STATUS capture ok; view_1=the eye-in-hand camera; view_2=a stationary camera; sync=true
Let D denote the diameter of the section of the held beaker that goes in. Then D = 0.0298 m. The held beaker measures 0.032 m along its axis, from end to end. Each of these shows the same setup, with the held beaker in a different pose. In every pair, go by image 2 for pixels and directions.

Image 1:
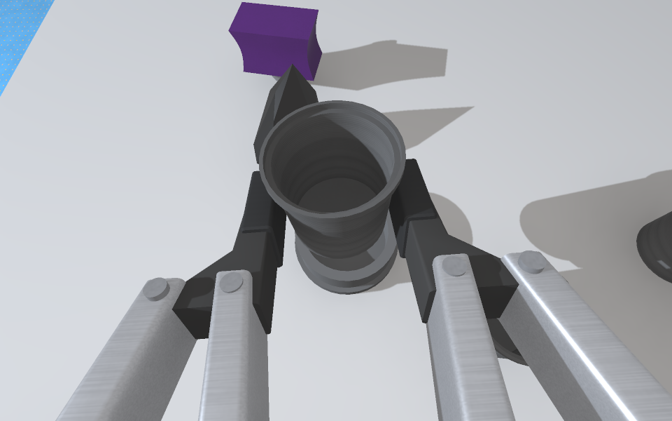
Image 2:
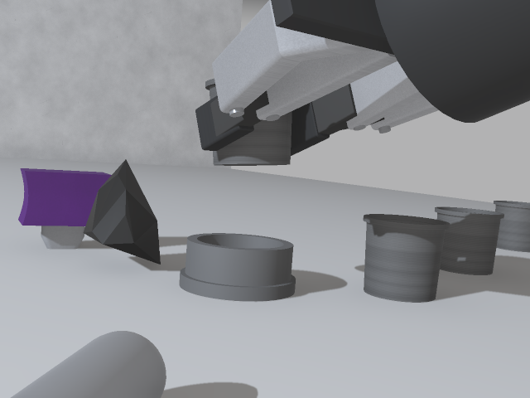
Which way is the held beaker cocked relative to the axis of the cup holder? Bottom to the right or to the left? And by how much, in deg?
Right, 4.7 degrees

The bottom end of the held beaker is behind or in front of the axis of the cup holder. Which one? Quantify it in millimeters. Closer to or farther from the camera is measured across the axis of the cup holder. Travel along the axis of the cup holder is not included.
In front, 6.7 mm
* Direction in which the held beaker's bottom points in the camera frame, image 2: [0.01, 1.00, 0.04]

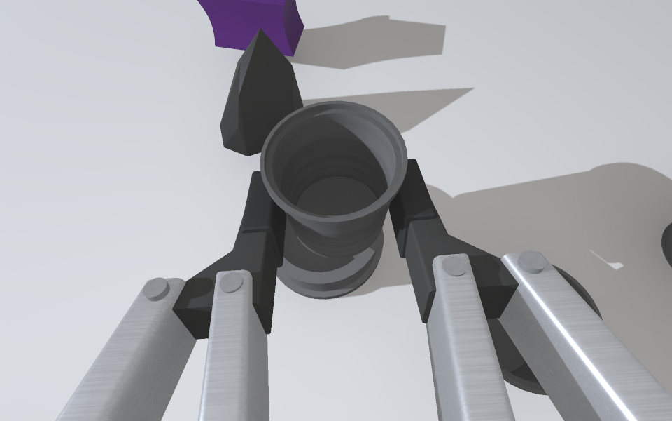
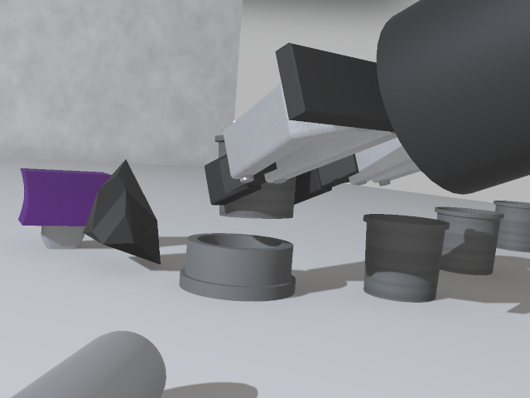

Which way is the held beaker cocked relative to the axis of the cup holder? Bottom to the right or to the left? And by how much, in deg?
Right, 2.3 degrees

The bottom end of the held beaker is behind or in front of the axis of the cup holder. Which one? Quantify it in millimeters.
Behind, 2.9 mm
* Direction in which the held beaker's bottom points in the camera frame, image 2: [-0.03, 1.00, 0.04]

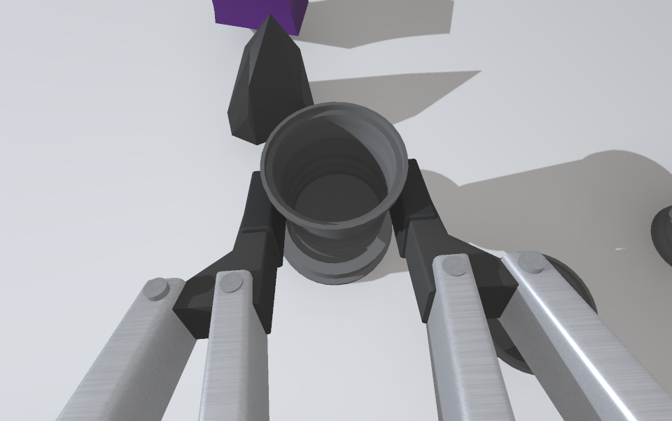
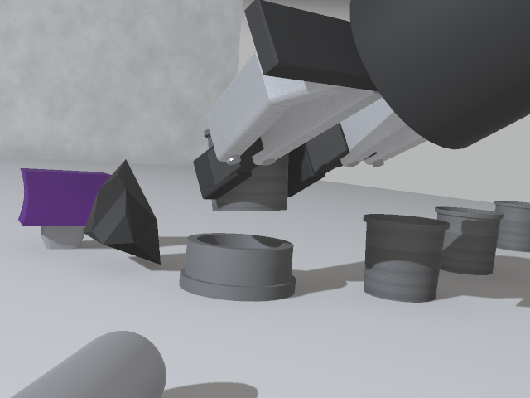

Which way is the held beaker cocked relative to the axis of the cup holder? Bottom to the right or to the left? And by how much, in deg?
Right, 5.1 degrees

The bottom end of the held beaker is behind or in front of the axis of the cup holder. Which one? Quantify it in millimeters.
In front, 1.6 mm
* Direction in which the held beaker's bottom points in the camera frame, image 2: [0.02, 1.00, 0.02]

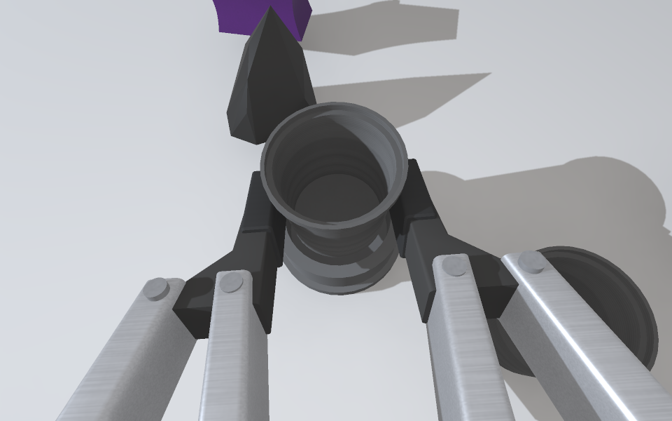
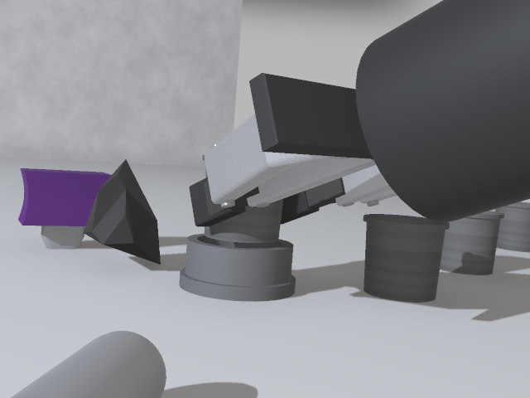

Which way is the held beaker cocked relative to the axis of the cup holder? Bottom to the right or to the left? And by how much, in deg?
0.0 degrees

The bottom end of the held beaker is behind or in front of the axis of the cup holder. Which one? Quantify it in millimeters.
In front, 0.4 mm
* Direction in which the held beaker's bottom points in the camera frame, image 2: [-0.07, 0.99, 0.09]

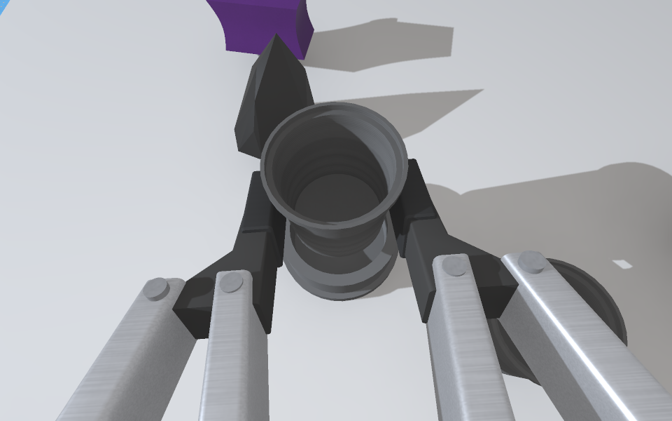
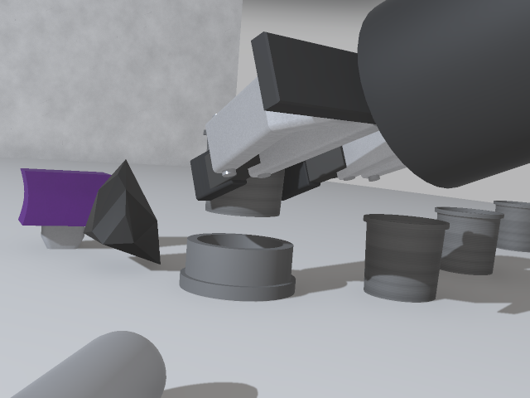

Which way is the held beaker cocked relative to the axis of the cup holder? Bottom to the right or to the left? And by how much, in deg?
0.0 degrees

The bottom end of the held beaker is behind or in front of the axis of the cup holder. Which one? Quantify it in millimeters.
0.0 mm
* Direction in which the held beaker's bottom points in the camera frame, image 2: [-0.07, 0.99, 0.09]
